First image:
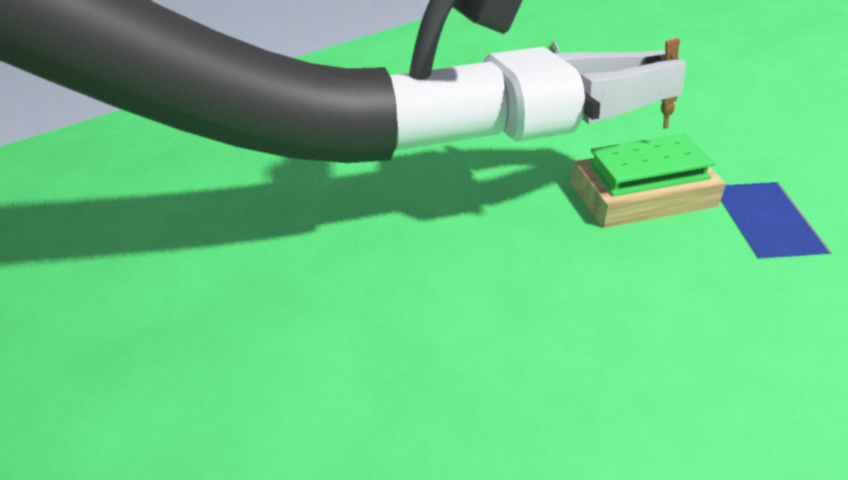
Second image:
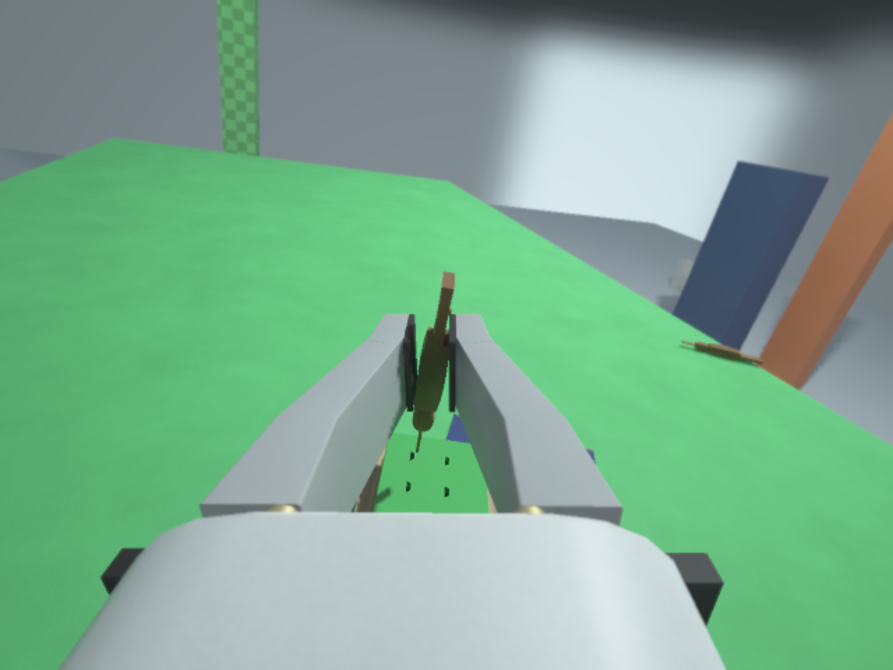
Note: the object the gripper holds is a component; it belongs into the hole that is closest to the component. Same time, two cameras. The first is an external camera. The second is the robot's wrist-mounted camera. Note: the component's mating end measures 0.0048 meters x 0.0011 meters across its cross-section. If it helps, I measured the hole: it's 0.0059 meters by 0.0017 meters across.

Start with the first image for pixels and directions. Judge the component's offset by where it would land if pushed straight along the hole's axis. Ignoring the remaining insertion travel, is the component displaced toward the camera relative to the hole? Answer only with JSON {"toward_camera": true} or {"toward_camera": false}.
{"toward_camera": false}

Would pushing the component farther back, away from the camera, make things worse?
Yes

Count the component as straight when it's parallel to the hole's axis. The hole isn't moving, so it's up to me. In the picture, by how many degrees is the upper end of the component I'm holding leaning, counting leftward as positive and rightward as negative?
7°

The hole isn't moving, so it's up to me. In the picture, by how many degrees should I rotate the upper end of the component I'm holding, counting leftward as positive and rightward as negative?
-7°

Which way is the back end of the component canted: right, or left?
It's canted left.

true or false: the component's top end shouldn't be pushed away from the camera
false

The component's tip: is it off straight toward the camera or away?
Away, by 5°.

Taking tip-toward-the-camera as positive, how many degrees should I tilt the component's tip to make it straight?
5 degrees

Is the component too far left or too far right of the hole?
right

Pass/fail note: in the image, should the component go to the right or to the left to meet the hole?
To the left

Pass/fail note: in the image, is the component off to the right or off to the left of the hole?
Off to the right
